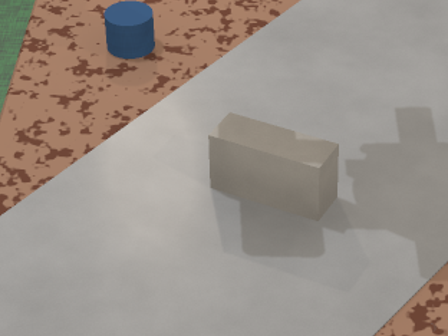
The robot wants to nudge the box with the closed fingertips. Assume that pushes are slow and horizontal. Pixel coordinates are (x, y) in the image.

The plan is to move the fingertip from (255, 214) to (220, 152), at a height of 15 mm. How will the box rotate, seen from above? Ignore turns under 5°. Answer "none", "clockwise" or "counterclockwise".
clockwise

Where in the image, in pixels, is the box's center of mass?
(273, 166)
